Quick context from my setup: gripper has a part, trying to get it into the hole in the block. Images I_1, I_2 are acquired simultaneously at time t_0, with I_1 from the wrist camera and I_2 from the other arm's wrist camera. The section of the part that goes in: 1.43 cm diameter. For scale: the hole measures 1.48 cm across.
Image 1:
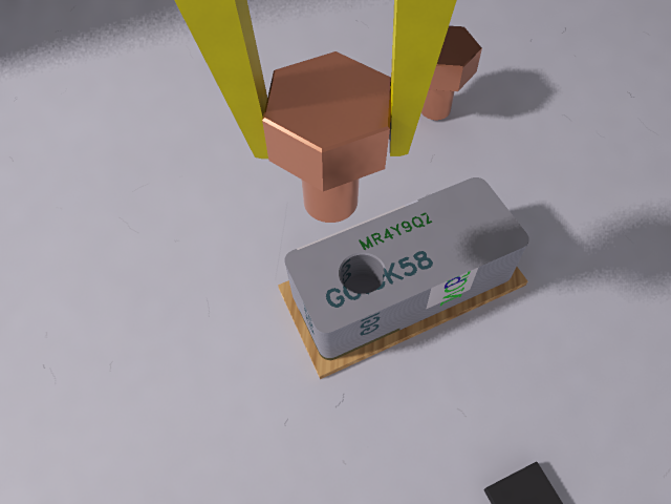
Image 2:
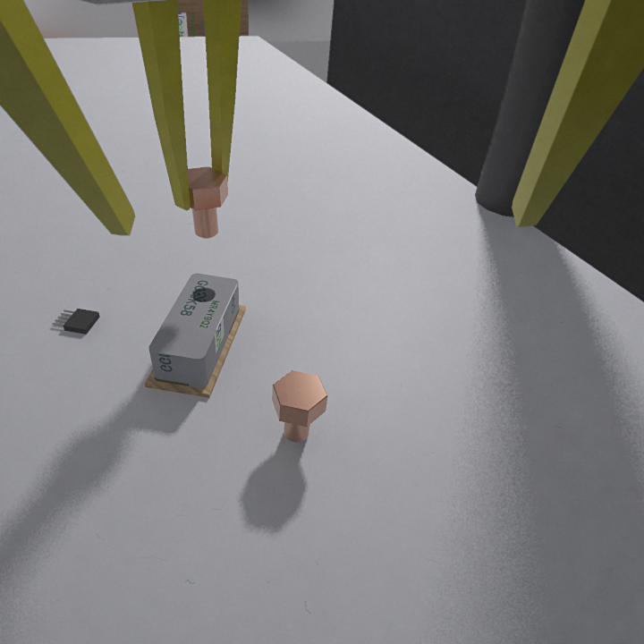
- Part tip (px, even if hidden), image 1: (330, 204)
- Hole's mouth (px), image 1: (362, 272)
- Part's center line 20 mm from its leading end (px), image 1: (330, 154)
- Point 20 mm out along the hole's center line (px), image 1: (362, 240)
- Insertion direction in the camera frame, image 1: [0.04, 0.52, 0.86]
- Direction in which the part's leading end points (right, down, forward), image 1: [0.00, 0.52, 0.86]
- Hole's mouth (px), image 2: (203, 294)
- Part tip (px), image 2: (206, 234)
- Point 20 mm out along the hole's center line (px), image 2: (201, 269)
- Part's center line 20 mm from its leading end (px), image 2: (204, 205)
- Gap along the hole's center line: 41 mm
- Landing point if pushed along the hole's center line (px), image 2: (210, 287)
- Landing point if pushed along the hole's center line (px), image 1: (336, 278)

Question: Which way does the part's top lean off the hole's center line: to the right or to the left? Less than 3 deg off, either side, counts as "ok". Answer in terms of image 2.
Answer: ok

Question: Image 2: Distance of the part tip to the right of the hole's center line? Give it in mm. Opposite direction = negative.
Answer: 5

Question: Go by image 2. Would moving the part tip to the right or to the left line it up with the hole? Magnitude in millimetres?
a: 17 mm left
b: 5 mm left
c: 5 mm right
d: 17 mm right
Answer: b

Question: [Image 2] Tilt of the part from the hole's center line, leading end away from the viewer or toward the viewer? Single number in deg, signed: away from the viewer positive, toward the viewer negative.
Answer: 1

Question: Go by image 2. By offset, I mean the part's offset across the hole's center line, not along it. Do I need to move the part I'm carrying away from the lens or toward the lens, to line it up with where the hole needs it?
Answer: I need to move it toward the lens.

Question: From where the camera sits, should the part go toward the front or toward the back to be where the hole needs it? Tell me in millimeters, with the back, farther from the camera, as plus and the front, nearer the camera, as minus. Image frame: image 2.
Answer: -7 mm

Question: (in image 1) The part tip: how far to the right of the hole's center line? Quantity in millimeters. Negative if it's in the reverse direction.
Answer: -9

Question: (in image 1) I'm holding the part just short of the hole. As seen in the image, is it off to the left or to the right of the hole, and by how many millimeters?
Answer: To the left, 9 mm
